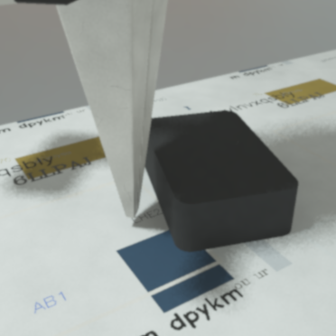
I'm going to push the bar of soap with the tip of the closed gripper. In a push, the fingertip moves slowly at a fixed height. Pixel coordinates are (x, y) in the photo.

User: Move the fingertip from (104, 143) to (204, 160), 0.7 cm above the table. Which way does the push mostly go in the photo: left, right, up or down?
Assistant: right

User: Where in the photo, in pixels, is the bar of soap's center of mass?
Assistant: (210, 170)

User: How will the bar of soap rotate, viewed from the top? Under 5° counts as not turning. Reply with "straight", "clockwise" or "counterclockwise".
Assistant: clockwise
